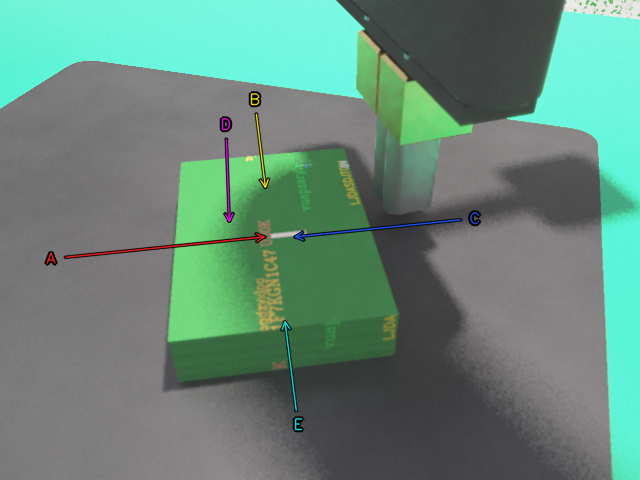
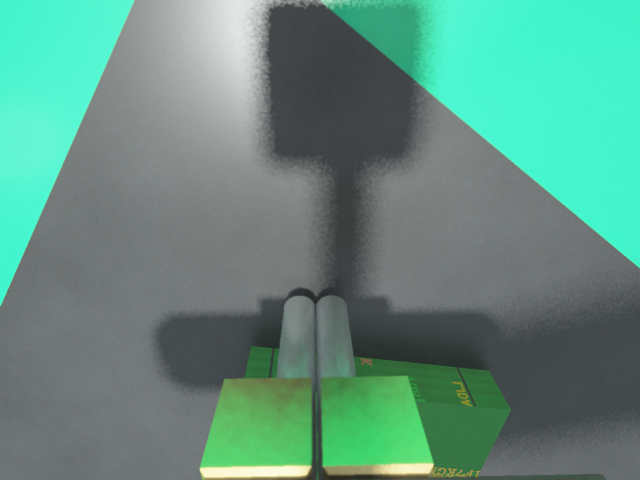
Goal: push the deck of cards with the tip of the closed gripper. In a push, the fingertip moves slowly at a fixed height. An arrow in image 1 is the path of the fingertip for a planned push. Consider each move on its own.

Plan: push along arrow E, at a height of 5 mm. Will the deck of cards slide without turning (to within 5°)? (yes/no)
yes

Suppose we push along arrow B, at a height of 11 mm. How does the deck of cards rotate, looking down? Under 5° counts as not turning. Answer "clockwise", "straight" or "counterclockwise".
straight
